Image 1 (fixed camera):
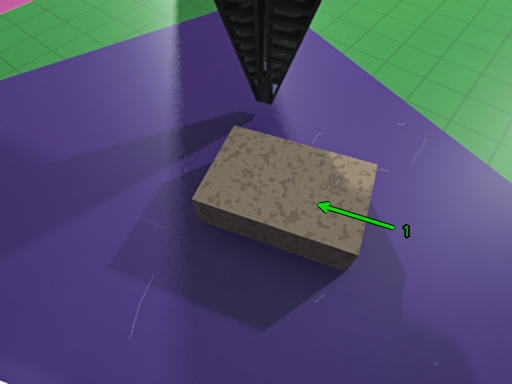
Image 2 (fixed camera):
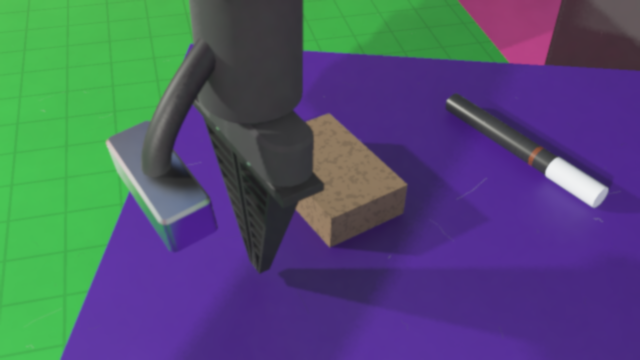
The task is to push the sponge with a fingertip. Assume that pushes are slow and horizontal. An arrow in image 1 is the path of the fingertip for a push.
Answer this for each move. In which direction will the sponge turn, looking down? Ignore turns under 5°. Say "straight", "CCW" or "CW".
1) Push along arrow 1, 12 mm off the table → straight
